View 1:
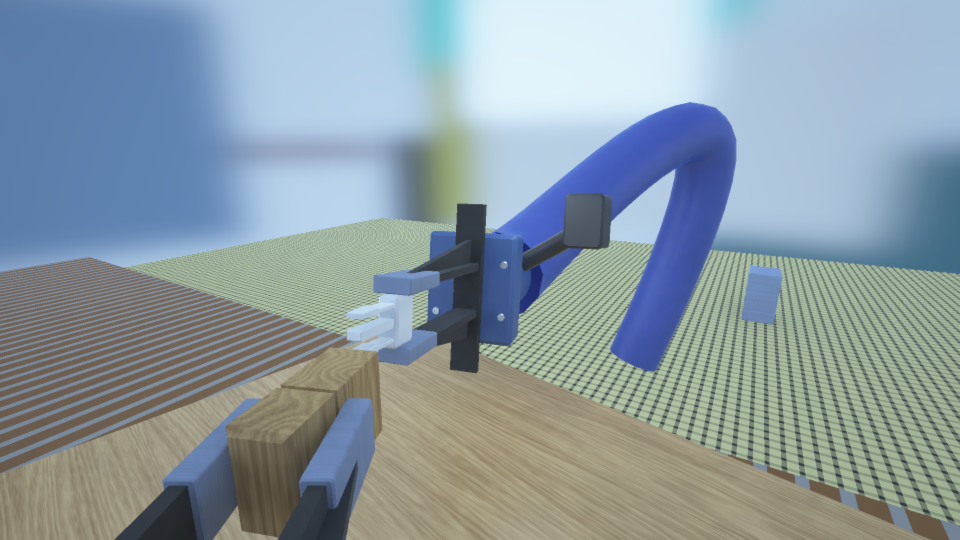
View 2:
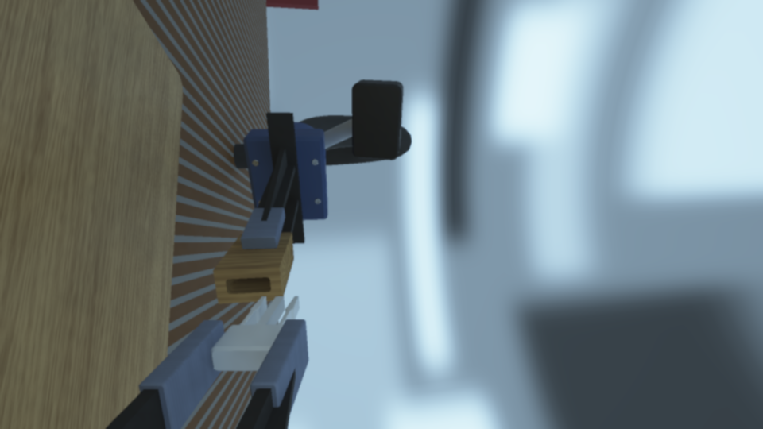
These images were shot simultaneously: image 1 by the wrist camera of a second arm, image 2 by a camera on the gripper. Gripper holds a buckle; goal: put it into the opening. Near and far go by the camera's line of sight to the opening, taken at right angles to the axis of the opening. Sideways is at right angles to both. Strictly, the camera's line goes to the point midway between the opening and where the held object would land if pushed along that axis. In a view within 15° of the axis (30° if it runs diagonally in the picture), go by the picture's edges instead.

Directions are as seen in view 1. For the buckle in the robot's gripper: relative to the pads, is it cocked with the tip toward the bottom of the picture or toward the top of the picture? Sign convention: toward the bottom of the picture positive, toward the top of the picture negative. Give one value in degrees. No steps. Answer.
0
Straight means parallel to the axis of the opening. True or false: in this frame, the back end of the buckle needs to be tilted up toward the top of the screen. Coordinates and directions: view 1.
True
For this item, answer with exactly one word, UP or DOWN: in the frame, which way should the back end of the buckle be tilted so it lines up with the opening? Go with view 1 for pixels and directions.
UP
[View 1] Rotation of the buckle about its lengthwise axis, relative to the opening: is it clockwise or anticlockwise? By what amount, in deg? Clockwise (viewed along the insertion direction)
1° anticlockwise
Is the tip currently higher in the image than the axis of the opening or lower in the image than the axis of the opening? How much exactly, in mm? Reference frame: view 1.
14 mm higher
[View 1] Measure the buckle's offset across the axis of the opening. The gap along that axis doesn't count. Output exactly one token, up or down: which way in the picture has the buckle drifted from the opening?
up
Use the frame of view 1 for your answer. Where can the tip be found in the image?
[353, 336]
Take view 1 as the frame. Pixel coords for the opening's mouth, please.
[356, 389]
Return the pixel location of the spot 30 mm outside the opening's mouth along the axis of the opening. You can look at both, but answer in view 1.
[391, 353]
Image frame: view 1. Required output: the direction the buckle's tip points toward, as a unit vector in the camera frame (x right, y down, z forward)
[-0.27, 0.09, -0.96]
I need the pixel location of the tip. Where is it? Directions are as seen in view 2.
[280, 302]
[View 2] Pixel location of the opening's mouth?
[248, 285]
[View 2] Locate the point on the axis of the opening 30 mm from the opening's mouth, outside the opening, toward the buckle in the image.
[228, 325]
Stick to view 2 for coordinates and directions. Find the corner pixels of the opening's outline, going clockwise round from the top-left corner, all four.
[225, 279], [269, 277], [271, 291], [227, 294]
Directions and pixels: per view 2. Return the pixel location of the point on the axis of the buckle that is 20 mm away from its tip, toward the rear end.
[265, 326]
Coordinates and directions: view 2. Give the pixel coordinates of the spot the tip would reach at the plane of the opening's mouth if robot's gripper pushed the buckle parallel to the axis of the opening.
[283, 292]
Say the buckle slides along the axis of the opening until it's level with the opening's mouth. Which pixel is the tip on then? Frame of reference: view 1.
[341, 345]
